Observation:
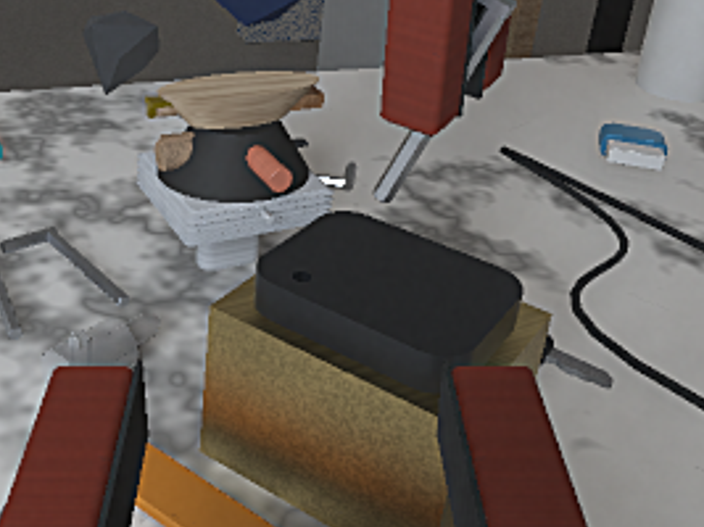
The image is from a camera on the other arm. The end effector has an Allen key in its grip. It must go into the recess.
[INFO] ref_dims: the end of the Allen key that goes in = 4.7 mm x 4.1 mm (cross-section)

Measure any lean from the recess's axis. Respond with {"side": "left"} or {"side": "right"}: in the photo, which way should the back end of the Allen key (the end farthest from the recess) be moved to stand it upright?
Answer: {"side": "left"}
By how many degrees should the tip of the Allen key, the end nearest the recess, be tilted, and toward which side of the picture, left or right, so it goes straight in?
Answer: 20° to the right
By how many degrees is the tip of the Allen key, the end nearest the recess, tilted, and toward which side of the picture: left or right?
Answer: 20° to the left
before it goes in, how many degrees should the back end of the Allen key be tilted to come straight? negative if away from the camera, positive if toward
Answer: -6°
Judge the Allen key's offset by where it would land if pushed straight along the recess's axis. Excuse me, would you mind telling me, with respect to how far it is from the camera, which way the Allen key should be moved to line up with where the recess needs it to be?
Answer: Farther from the camera
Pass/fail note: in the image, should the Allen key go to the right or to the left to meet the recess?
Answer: To the left
